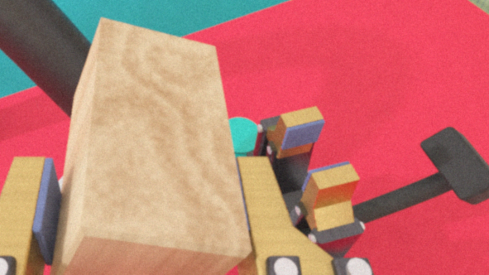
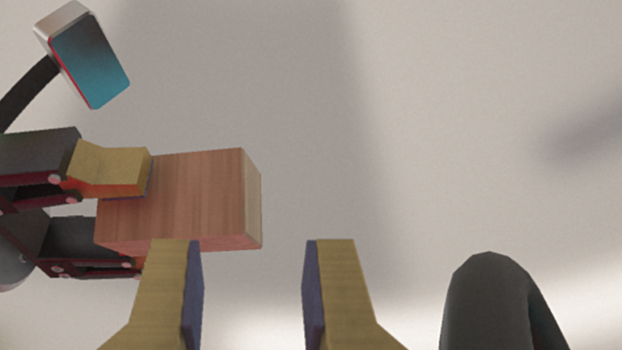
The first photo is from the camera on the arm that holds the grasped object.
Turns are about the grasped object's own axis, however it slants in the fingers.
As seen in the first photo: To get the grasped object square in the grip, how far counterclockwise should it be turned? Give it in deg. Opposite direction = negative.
18

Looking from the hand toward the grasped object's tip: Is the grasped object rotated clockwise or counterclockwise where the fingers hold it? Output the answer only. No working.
Clockwise

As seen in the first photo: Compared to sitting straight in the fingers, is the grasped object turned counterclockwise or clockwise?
Clockwise

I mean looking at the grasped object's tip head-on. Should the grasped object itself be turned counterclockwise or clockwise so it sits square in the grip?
Clockwise
